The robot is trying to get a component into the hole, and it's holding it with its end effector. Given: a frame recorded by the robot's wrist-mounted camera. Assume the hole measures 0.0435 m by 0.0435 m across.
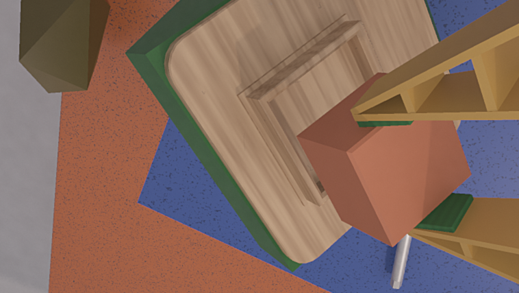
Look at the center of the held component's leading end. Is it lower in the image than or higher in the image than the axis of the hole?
Lower
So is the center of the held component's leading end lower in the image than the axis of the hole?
Yes
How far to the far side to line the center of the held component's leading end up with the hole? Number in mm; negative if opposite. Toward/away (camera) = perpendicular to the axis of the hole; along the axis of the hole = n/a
8
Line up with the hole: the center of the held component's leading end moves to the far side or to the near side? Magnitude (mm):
8 mm to the far side
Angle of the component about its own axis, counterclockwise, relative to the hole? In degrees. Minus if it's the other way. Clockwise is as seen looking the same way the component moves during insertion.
-1
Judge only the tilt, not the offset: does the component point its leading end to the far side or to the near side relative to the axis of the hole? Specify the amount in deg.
0°
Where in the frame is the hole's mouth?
(340, 116)
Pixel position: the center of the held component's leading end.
(357, 147)
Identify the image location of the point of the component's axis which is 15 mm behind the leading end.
(387, 156)
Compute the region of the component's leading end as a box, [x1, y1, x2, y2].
[297, 76, 409, 216]
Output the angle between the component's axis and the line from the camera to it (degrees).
39
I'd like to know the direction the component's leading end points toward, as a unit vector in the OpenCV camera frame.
[-0.47, -0.24, 0.85]
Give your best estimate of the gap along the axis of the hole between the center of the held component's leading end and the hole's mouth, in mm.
24
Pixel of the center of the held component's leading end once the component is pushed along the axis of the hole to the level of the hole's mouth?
(318, 136)
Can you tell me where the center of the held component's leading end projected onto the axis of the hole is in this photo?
(381, 125)
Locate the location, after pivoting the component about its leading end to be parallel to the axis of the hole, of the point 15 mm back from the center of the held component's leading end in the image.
(387, 156)
